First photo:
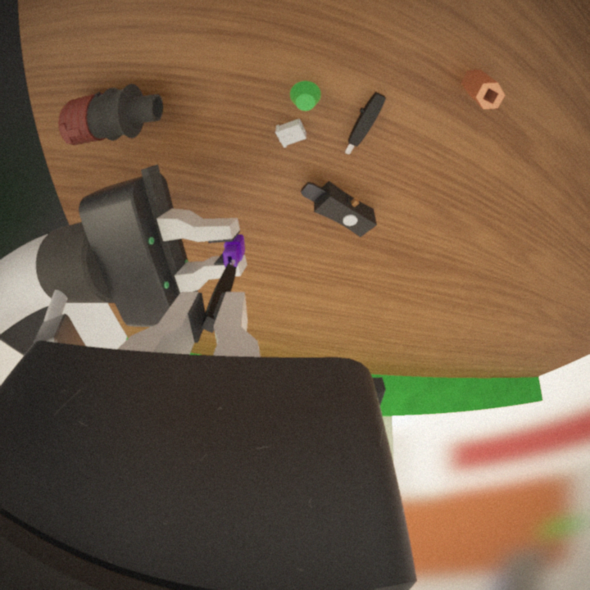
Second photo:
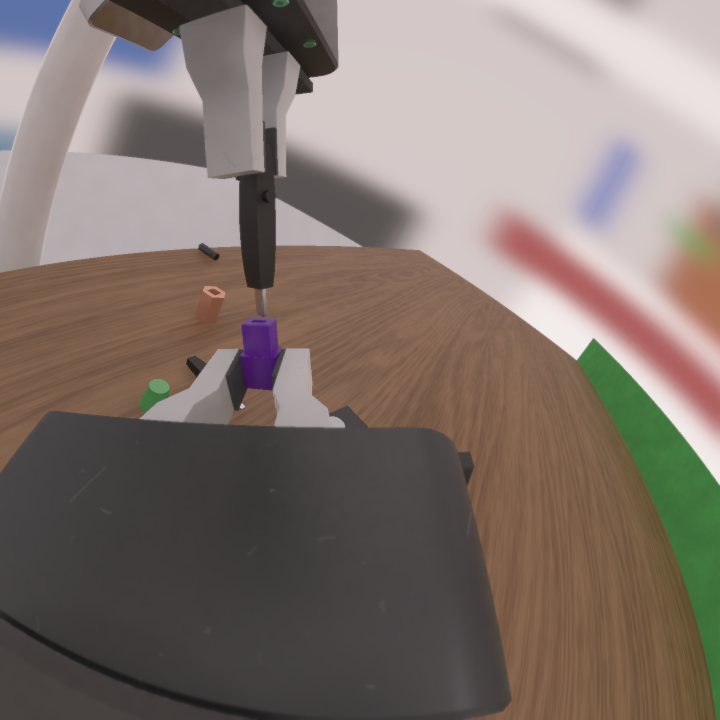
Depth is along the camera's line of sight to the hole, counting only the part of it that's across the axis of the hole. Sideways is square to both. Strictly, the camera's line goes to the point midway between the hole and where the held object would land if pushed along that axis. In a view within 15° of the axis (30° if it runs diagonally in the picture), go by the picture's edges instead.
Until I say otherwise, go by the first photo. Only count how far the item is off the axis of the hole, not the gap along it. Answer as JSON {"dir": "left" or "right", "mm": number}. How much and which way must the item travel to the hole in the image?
{"dir": "left", "mm": 2.0}

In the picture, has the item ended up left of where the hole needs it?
No

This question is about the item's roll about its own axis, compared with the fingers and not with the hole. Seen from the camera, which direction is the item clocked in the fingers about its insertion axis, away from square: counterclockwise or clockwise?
clockwise

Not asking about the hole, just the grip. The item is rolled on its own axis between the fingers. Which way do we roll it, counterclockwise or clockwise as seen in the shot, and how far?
Counterclockwise, 30.9°

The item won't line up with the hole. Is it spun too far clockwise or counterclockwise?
It's spun 31.6° too far clockwise.

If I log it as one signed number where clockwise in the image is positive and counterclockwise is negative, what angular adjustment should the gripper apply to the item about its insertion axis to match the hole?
-31.6°

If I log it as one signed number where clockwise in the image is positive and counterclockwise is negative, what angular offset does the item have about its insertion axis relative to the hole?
31.6°
